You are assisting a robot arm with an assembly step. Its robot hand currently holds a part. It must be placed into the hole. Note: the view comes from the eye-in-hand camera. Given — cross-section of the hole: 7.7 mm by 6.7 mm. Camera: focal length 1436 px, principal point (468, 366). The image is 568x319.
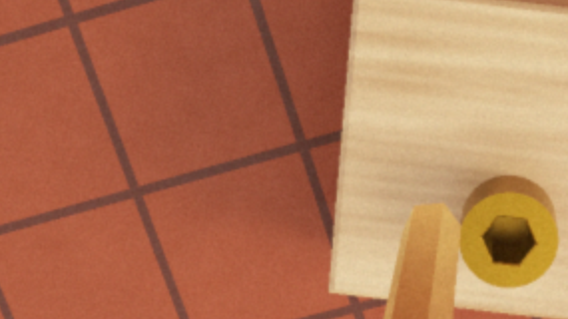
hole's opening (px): (508, 241)
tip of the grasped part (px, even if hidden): (431, 227)
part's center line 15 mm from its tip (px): (426, 265)
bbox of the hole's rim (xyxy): [483, 217, 534, 264]
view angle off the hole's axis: 17°
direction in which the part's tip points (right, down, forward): [0.02, -0.38, 0.93]
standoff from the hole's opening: 24.1 mm
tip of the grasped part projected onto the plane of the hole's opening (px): (439, 177)
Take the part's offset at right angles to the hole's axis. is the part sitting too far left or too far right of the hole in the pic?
too far left
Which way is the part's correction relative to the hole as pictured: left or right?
Right
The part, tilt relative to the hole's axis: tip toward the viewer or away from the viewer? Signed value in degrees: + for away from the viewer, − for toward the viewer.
0
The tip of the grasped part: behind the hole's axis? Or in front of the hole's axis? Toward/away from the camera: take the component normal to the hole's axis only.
in front
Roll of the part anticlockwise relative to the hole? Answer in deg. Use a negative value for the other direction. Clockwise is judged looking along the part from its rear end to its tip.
12
